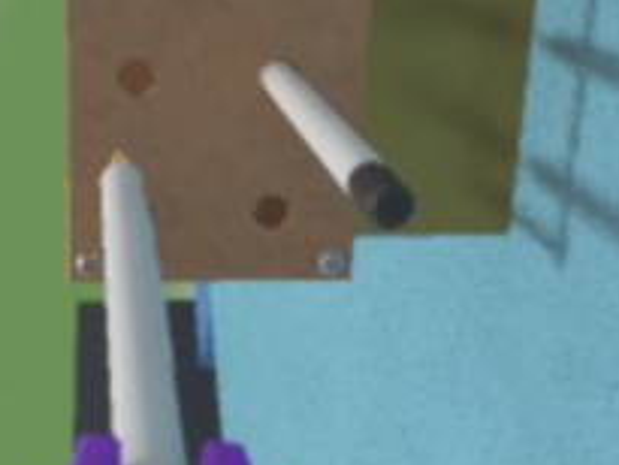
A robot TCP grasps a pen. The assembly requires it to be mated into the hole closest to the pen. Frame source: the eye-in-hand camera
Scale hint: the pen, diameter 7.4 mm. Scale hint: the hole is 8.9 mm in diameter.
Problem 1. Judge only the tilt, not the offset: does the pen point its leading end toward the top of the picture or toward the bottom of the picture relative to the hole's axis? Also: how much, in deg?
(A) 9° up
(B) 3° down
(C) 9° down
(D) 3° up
D
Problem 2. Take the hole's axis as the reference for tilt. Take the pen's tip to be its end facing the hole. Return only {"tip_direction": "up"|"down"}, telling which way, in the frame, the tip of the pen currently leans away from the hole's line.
{"tip_direction": "up"}
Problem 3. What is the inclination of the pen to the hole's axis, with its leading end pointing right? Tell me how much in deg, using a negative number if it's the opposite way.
-1
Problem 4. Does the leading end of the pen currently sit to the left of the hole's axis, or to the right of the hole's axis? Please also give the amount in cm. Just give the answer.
Left, 0.50 cm
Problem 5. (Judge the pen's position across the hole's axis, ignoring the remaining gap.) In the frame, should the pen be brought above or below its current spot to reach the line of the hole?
Above
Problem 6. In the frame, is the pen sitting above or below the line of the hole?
Below
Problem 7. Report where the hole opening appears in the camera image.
[136, 78]
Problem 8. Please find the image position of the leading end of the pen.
[118, 152]
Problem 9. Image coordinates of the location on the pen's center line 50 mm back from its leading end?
[128, 254]
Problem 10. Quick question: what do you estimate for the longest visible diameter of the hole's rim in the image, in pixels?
38 px
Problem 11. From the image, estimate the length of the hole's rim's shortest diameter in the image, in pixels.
37 px
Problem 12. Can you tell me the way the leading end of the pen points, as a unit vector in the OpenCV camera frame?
[-0.07, -0.33, 0.94]
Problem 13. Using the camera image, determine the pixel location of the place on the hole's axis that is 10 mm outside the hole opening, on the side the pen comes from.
[138, 86]
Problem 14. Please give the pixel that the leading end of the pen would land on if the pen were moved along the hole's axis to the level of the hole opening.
[115, 112]
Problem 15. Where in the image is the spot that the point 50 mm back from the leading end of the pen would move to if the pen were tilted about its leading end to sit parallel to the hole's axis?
[124, 237]
